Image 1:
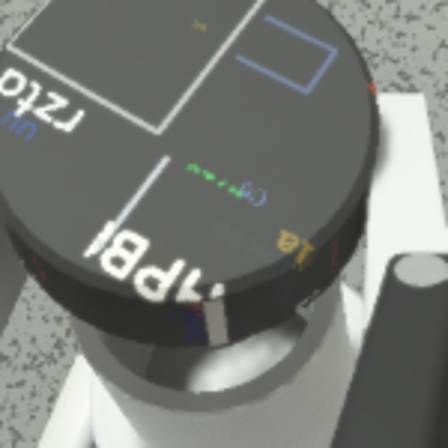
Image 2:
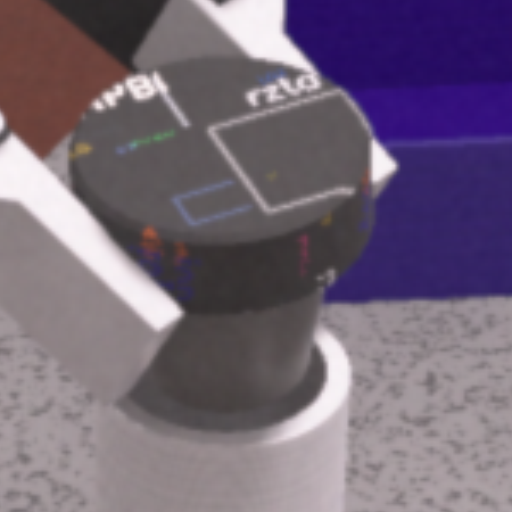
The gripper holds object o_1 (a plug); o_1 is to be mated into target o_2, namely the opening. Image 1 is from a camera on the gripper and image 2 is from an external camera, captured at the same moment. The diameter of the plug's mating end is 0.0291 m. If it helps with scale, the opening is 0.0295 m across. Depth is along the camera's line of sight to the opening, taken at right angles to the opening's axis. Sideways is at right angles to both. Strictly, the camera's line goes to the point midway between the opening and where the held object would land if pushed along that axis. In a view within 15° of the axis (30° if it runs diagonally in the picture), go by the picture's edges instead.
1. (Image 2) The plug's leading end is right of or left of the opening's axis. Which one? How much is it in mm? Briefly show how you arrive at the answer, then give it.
Leading end at (227, 359), opening at (222, 368)
Gap along the axis ≈ 2.1 mm
Pushed straight in, it lands at (227, 371)
Its miss has a component of 5.4 px right
Scale that way ≈ 7.18 px/mm
Offset = 5.4 / 7.18 = 0.8 mm
Answer: 0.8 mm right

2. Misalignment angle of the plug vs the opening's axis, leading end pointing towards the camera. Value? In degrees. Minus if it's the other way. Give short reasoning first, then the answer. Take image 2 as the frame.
Leading end at (227, 359)
30 mm back along its center line: (221, 192)
If it were straight, that would be at (234, 182)
The difference has a component of 9.0 px closer to the camera
At about 4.19 px/mm, that's 9.0 / 4.19 = 2.1 mm
Its back end leans asin(2.1 / 30) = 4° that way, so its leading end points farther from the camera
Answer: -4

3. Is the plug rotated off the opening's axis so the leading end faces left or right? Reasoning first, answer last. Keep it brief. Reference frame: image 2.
Leading end at (227, 359)
30 mm back along its center line: (221, 192)
If it were straight, that would be at (234, 182)
The difference has a component of 12.4 px left
At about 7.43 px/mm, that's 12.4 / 7.43 = 1.7 mm
Its back end leans asin(1.7 / 30) = 3° that way, so its leading end points right
Answer: Right
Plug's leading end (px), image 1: (199, 270)
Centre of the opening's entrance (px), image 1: (200, 284)
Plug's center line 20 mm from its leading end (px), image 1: (188, 196)
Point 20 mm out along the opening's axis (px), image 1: (173, 212)
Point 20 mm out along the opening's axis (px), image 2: (226, 252)
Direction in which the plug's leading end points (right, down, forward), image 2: [0.12, 0.74, 0.66]
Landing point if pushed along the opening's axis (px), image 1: (202, 276)
